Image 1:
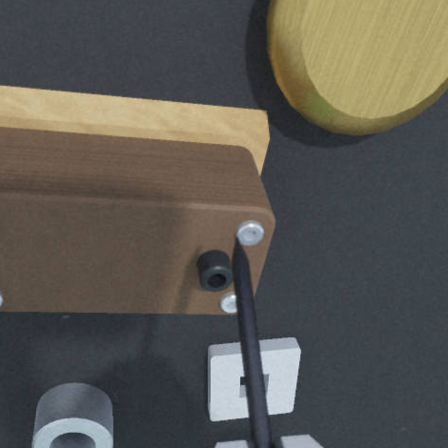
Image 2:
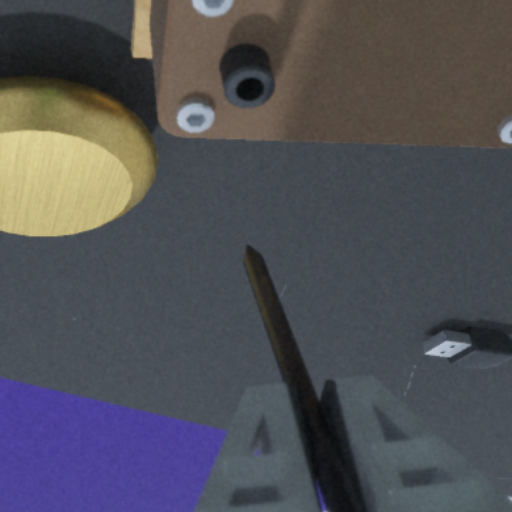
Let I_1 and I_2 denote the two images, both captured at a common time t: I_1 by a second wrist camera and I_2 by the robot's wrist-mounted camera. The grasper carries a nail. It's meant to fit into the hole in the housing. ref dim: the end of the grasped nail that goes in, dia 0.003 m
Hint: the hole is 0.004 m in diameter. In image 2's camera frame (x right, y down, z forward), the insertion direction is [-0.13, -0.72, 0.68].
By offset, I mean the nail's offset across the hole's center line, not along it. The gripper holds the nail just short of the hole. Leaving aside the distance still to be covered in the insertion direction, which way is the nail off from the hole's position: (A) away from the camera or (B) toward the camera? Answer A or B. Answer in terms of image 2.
A
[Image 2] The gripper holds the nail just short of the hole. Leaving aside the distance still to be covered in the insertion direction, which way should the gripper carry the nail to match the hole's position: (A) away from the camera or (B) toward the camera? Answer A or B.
B
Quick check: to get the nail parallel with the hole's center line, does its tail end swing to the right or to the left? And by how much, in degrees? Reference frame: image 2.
Left, 5°
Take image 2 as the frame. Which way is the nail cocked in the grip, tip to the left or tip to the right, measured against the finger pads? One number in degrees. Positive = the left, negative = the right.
1
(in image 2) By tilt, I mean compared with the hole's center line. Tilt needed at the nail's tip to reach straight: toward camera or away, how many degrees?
Toward, 20°
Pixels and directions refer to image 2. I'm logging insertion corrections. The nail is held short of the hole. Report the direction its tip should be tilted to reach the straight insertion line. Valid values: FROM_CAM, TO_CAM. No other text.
TO_CAM
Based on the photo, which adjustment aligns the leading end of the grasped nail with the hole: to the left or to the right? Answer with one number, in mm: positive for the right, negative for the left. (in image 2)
4.8
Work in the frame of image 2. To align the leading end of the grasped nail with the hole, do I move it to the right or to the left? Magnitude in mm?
Right, 4.8 mm
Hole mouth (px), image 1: (216, 280)
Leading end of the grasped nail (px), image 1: (237, 238)
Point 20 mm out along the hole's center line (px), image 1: (232, 354)
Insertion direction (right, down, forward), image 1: [-0.13, -0.72, 0.68]
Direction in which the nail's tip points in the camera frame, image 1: [-0.09, -0.92, 0.39]
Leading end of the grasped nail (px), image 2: (247, 245)
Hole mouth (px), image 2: (250, 89)
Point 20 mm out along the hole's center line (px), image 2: (274, 191)
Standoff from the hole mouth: 11.1 mm
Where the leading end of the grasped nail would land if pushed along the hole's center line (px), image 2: (237, 192)
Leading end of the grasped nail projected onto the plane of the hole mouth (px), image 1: (227, 200)
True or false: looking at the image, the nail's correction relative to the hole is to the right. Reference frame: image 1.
False
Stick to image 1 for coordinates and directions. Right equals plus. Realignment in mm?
-5.4 mm
